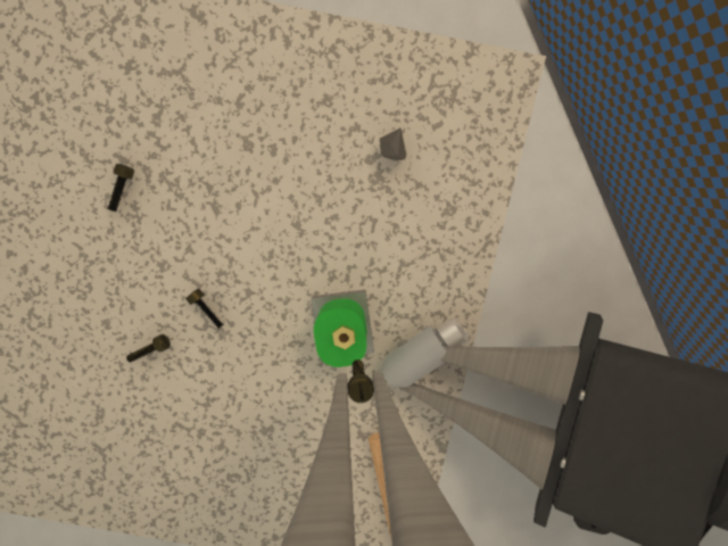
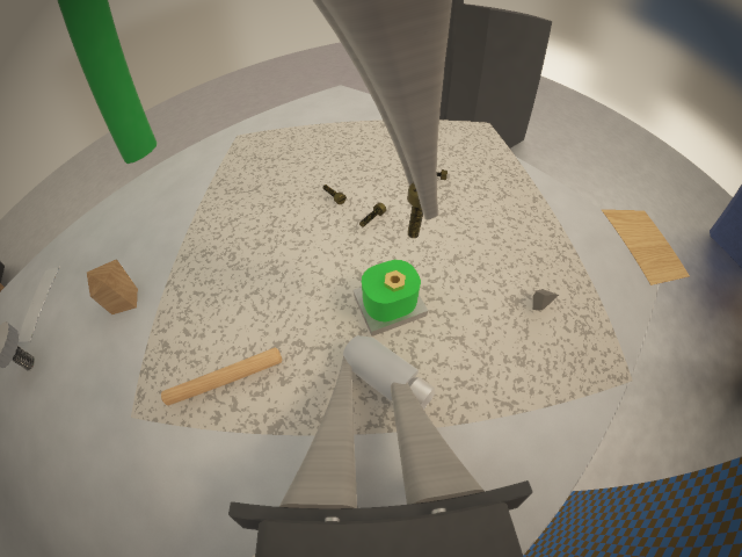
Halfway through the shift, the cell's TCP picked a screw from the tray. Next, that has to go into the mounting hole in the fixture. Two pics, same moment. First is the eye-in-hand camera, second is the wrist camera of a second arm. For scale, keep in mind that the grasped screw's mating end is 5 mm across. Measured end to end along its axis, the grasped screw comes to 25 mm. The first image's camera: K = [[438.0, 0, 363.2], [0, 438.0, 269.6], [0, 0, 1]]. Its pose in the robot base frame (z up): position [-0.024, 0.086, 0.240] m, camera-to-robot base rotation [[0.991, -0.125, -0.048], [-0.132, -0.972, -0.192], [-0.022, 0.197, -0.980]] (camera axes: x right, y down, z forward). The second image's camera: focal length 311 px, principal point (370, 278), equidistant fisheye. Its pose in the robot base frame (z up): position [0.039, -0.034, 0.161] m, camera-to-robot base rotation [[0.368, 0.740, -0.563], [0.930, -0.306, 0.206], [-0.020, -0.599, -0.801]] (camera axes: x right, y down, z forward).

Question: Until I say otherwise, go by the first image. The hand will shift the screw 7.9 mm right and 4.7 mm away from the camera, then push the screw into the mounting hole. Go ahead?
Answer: No. That move goes the wrong way. Tilt the screw's back end 5 degrees left, pivoting on its tip. Shift the screw 7.9 mm left and 4.7 mm away from the camera. Then slide it straight in.

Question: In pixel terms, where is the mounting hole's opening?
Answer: (343, 338)

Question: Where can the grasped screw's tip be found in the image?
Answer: (357, 364)

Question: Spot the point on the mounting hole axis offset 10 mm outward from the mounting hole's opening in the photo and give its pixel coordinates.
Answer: (342, 345)

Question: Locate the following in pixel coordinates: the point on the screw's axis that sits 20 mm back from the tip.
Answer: (360, 385)

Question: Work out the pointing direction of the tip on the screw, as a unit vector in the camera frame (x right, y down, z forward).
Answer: [-0.06, -0.17, 0.98]

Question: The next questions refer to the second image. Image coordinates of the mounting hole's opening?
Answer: (395, 279)

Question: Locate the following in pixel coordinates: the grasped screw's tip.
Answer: (413, 234)

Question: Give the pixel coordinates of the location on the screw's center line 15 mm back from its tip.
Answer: (418, 208)

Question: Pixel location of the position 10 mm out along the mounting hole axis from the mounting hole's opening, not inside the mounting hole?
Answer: (395, 267)

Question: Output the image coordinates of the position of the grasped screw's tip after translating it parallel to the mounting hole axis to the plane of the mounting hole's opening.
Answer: (406, 290)

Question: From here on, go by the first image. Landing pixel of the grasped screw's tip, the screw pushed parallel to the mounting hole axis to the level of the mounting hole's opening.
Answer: (360, 331)
